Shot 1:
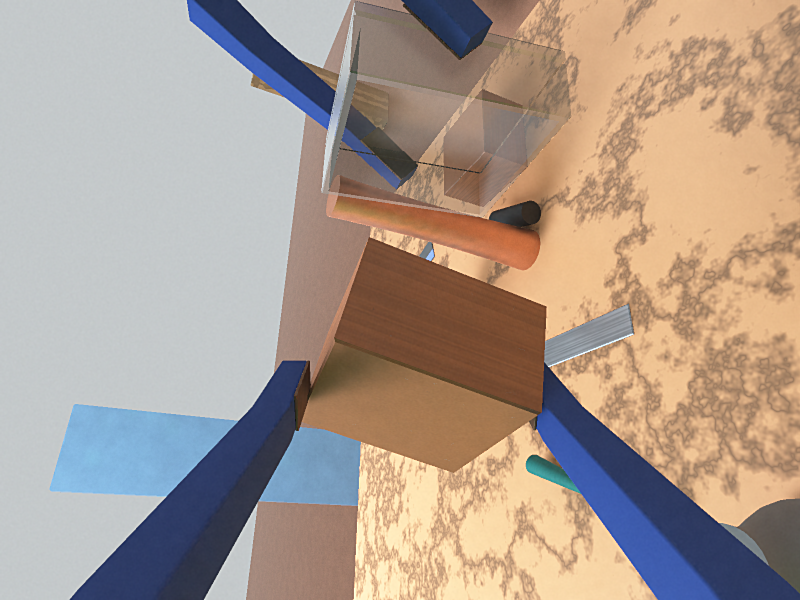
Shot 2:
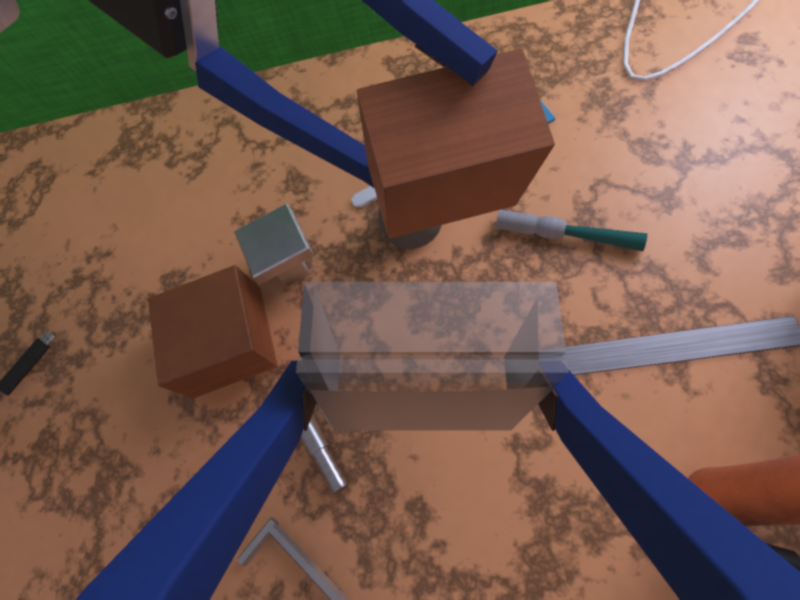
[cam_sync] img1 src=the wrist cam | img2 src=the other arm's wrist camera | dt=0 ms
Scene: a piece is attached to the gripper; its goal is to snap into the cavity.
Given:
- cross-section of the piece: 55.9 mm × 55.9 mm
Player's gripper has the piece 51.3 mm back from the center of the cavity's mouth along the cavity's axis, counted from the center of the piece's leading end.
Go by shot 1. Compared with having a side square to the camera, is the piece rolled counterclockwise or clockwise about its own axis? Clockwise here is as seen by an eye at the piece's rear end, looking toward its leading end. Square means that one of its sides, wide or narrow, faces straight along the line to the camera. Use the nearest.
clockwise

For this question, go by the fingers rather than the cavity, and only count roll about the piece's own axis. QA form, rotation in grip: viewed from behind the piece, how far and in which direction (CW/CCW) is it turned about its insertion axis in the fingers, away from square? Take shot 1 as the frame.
18° CW

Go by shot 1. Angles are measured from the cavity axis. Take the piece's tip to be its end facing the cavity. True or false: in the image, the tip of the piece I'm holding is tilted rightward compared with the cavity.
True

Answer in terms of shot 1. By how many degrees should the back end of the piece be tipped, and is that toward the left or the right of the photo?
10°, toward the right.

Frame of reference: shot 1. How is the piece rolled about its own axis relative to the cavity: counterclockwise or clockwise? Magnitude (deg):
clockwise, 2°

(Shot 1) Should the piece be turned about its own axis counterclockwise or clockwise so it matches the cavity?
counterclockwise

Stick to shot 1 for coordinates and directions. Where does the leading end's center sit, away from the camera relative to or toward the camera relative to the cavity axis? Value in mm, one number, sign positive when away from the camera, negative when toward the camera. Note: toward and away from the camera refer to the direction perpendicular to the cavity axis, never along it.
14.5

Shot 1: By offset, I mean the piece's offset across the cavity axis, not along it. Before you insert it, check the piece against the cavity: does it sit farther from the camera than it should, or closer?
Farther

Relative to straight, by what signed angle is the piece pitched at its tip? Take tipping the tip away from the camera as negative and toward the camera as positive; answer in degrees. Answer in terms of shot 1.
-19°

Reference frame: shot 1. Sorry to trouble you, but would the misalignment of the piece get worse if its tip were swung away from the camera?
Yes
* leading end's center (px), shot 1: (426, 319)
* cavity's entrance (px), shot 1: (430, 160)
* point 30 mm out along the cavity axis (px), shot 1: (429, 241)
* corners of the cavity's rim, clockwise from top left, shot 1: (357, 79), (559, 121), (479, 214), (328, 191)
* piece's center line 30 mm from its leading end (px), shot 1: (408, 400)
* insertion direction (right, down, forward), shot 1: [0.03, -0.94, 0.33]
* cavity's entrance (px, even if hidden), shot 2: (425, 326)
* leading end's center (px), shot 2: (460, 199)
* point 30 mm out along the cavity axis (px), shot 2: (423, 244)
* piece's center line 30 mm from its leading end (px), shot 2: (438, 125)
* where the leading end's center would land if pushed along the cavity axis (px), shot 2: (468, 330)
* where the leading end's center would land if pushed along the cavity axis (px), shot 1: (427, 183)

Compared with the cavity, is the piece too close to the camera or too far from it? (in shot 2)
Too far

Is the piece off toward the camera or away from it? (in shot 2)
away
